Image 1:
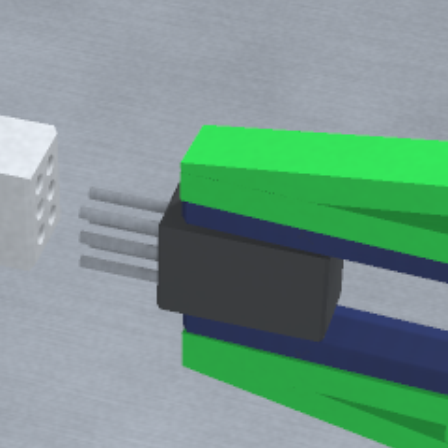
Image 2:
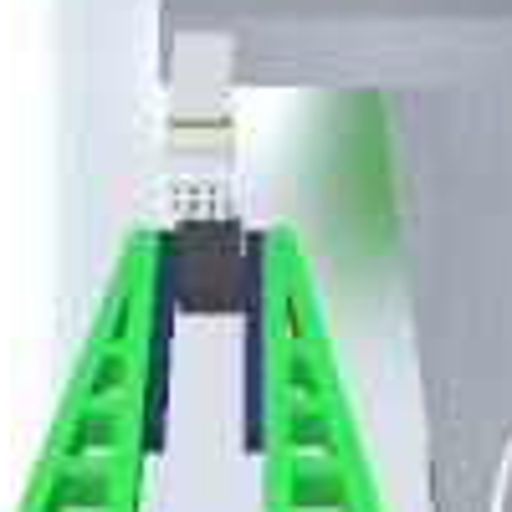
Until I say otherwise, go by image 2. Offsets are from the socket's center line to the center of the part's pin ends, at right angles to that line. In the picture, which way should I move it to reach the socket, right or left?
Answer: left
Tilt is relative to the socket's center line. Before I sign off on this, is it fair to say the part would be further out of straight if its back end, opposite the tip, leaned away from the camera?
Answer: No
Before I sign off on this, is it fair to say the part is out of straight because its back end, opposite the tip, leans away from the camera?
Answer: No
